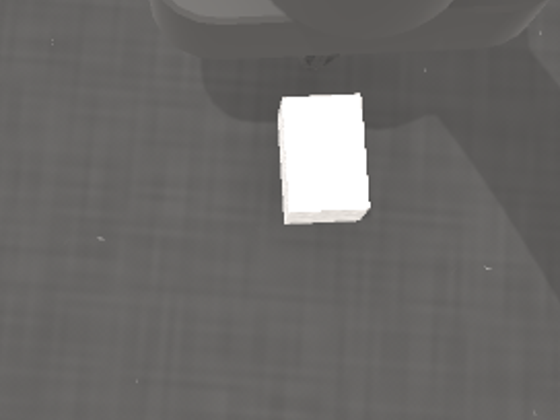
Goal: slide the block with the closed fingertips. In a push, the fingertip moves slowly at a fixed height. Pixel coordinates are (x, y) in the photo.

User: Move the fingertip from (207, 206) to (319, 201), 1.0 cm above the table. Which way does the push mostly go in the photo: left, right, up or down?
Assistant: right

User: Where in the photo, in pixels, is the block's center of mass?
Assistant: (321, 160)

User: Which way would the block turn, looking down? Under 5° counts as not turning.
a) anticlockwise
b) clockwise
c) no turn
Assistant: a
